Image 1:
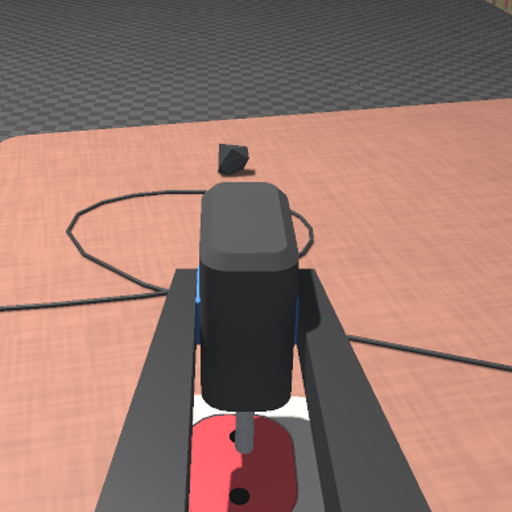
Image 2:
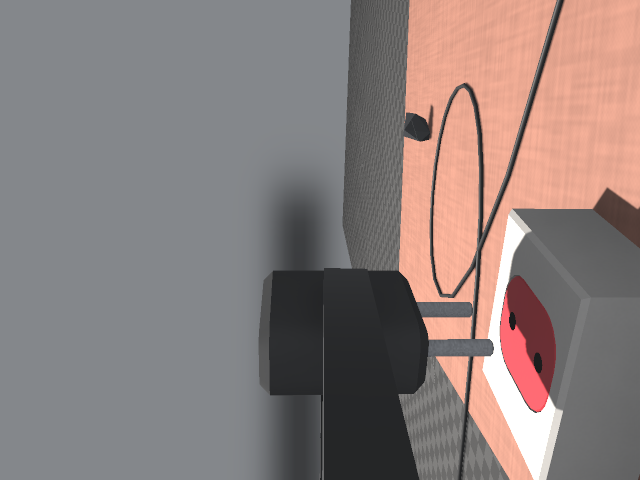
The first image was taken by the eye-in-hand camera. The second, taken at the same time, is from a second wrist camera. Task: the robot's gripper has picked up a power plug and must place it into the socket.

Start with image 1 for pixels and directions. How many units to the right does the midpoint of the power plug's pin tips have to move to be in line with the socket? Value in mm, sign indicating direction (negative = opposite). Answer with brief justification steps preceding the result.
Leading end at (242, 419), socket at (239, 464)
Gap along the axis ≈ 10.2 mm
Pushed straight in, it lands at (242, 449)
Its miss has a component of 2.9 px to the right
Scale that way ≈ 3.92 px/mm
Offset = 2.9 / 3.92 = 0.7 mm
Final answer: -0.7

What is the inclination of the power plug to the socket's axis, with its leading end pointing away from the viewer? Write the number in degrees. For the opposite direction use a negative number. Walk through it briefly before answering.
If it were straight, the power plug would be seen about 46° from end-on
It's seen about 46° from end-on
Its back end leans 46 - 46 = 0°
Final answer: 0

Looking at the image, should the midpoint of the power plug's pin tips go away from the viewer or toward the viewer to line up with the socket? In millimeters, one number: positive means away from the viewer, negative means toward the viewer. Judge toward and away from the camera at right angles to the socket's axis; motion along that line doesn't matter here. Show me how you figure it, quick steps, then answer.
Image 1: leading end at (242, 419), socket at (239, 464)
Image 2: leading end at (480, 327), socket at (524, 340)
Let g be the gap along the axis, d the offset away from image 1's camera, and s the offset to the right in image 1
s ≈ 0.7 mm
In image 1 it looks 10.7 mm out along the axis: 0.68 g + 0.74 d = 10.7
In image 2 it looks 10.9 mm out along the axis: 0.93 g + 0.29 d - 0.21 s = 10.9
Solving: g = 10.3 mm, d = 5.0 mm
Final answer: -5.0
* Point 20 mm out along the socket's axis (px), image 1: (240, 404)
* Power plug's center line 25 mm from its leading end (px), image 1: (244, 339)
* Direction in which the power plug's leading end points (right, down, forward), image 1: [0.00, 0.90, 0.44]
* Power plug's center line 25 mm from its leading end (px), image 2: (388, 328)
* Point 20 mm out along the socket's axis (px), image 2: (449, 341)
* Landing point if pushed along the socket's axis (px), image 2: (518, 327)

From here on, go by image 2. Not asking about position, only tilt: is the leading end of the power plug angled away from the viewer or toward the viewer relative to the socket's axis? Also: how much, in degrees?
0 degrees

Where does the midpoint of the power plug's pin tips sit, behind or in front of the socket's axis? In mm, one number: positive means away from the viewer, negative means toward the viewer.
3.8

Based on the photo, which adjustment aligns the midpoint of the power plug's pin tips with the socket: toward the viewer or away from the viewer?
Toward
